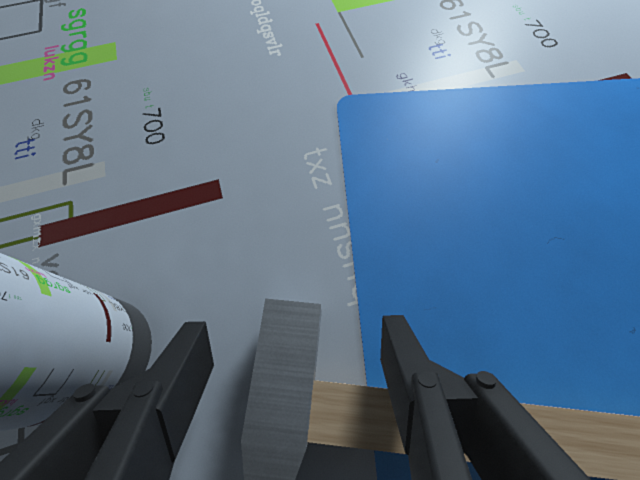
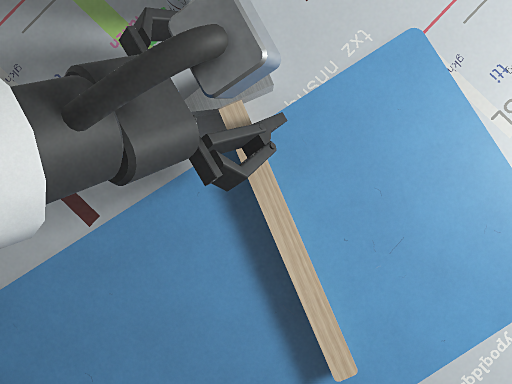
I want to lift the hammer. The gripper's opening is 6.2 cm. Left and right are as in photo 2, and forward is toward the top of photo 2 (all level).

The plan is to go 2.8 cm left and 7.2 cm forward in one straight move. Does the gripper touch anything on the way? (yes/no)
yes
